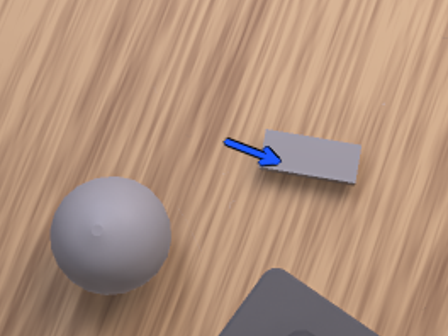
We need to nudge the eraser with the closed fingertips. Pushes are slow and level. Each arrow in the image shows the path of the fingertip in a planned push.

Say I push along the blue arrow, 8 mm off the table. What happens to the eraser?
It slides, and turns counterclockwise by about 10° (seen from above).
